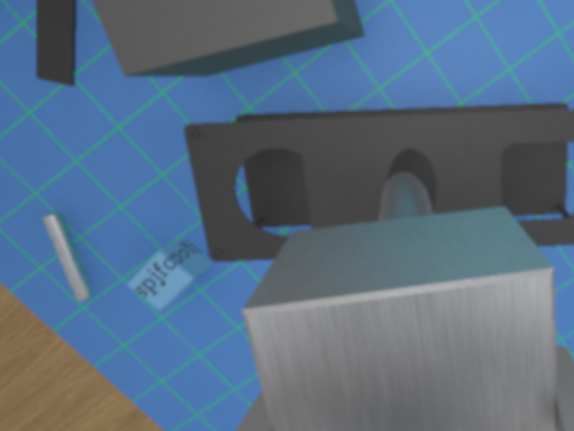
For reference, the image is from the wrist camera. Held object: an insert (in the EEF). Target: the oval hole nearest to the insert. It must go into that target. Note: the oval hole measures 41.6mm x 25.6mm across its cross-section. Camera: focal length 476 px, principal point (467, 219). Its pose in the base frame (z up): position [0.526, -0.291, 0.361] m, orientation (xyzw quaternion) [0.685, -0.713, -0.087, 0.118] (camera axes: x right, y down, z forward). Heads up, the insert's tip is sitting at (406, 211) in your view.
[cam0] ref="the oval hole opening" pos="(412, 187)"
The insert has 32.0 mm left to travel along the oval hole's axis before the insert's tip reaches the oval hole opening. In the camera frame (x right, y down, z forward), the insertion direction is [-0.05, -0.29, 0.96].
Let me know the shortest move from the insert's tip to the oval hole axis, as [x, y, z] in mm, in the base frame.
[4.7, -1.0, 0.0]

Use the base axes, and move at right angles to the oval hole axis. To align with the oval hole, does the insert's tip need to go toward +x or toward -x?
+x

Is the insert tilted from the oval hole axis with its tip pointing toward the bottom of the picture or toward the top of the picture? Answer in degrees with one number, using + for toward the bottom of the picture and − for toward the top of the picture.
-0.6

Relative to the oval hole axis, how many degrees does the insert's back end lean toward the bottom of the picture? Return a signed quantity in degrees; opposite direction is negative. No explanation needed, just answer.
0.6

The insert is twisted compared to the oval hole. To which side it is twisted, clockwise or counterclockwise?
Counterclockwise

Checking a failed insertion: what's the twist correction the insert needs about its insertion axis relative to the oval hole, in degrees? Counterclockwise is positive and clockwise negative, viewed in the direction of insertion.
-2.8°

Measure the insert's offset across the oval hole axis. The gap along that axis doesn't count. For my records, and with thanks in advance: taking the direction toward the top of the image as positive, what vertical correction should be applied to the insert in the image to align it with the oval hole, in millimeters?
+4.8 mm

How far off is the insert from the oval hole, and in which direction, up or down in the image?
4.8 mm down

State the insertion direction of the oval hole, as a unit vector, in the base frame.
[0.00, 0.00, -1.00]

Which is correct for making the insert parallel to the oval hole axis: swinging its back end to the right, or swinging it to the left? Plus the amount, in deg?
5.3° left

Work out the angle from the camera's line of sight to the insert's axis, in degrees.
16.1

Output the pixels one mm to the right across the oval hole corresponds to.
1.8

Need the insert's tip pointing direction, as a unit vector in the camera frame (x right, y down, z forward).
[-0.14, -0.29, 0.95]

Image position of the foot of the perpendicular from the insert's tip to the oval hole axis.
(407, 202)

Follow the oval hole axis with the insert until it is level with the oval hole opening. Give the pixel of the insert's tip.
(410, 196)
